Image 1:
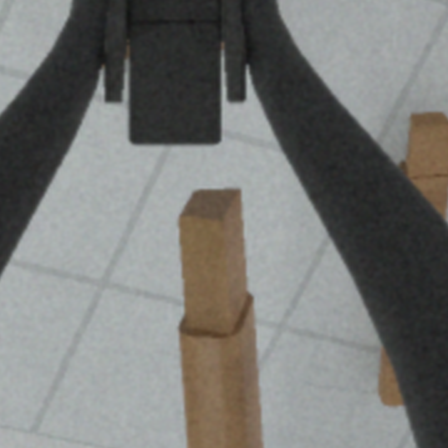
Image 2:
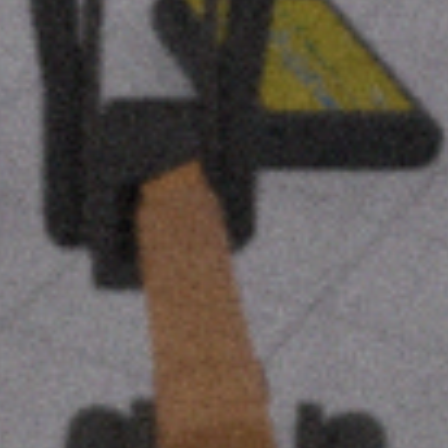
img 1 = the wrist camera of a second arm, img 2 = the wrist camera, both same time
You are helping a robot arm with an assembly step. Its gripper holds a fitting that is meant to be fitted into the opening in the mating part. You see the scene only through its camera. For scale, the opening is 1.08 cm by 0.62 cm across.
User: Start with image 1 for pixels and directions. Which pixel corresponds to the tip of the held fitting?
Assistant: (208, 203)

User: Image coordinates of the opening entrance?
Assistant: (175, 120)

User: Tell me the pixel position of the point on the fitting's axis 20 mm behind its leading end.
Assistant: (219, 357)

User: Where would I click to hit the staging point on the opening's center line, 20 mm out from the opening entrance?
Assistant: (175, 270)

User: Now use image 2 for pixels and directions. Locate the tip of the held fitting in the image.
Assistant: (181, 215)

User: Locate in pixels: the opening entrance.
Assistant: (144, 222)

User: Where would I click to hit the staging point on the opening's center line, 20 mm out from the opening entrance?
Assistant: (135, 281)

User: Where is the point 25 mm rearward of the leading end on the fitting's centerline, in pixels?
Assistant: (192, 279)

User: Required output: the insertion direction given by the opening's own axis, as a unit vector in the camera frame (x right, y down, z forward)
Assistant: [0.01, -0.25, 0.97]

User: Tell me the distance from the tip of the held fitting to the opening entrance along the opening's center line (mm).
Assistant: 9.2

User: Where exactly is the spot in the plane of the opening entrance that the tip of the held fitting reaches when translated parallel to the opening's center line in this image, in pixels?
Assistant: (183, 190)

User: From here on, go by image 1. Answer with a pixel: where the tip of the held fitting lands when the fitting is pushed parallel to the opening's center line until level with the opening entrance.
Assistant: (209, 131)

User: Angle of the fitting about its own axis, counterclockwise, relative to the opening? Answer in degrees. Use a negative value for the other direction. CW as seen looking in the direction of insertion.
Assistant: 14.3

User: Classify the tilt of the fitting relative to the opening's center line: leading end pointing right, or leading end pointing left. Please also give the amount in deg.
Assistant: 3.8 deg left

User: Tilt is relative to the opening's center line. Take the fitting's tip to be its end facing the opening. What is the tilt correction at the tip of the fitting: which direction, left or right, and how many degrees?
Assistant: Right, 3.8°

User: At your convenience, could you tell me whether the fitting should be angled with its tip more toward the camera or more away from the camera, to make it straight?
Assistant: Toward

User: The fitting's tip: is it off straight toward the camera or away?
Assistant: Away, by 3.2°.

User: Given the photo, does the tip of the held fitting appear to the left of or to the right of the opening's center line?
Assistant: Right

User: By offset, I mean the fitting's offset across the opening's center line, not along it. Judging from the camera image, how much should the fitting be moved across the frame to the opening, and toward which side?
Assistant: 4.1 mm toward the left

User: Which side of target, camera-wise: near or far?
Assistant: Near.

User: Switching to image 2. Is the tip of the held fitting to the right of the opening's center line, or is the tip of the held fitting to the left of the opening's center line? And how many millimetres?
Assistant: 3.7 mm right

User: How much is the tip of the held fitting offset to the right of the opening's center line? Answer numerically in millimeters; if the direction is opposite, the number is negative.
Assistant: 3.7
